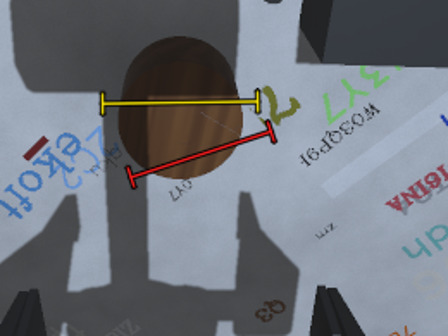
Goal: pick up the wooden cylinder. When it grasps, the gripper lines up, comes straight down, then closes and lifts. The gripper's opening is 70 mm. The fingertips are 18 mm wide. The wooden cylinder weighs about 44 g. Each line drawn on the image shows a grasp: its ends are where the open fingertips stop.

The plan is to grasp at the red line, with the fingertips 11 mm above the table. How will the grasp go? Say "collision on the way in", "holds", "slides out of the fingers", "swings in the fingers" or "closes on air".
slides out of the fingers
